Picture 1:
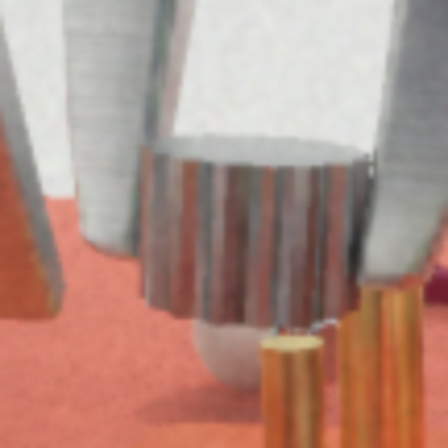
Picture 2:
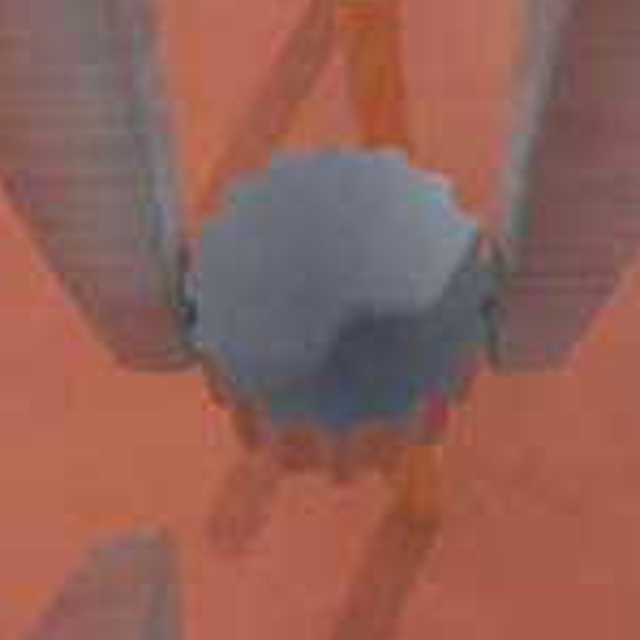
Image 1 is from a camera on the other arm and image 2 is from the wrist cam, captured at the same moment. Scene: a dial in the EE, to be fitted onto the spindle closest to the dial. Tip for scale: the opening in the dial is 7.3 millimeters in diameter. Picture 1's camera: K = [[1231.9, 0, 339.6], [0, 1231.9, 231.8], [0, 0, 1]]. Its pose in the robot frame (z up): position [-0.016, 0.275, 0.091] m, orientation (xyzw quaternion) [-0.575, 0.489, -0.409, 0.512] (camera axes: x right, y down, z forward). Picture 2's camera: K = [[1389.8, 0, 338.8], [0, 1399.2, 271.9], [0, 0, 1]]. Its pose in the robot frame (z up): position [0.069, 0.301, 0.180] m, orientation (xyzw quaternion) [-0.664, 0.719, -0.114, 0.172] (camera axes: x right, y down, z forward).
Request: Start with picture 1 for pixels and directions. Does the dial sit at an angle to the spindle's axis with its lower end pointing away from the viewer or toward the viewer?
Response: away
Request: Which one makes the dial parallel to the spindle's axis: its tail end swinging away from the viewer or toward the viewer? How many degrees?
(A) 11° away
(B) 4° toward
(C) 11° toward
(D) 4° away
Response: D
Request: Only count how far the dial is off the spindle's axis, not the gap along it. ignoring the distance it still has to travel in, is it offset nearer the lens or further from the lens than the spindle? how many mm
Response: further from the lens, 1 mm
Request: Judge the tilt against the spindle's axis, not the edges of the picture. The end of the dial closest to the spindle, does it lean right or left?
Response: It leans left.
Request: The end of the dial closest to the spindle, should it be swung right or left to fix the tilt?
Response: It should be swung right.
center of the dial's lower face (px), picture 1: (251, 297)
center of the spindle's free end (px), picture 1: (291, 342)
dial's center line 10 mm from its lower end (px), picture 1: (255, 207)
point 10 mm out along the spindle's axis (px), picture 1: (288, 251)
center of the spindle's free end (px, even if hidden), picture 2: (392, 364)
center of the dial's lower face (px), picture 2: (339, 346)
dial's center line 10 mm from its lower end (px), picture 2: (339, 308)
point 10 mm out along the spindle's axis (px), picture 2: (385, 325)
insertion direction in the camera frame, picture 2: [0.10, 0.39, 0.92]
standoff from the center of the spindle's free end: 5 mm
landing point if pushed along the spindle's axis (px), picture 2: (344, 364)
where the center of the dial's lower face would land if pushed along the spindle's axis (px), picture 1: (253, 341)
